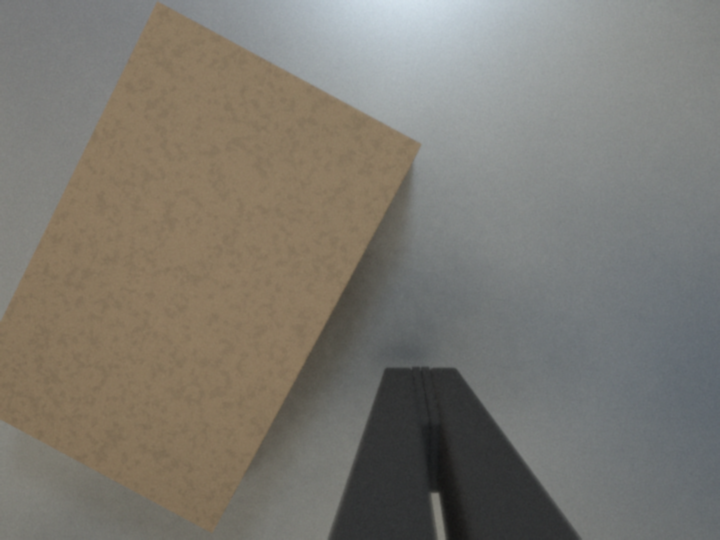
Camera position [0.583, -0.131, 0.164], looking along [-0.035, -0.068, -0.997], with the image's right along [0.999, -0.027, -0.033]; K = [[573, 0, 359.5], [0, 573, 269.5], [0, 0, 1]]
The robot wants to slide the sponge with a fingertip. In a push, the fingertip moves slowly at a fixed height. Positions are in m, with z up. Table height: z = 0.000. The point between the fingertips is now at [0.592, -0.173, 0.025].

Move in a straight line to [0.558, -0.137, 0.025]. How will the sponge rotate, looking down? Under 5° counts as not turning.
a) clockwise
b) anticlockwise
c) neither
b
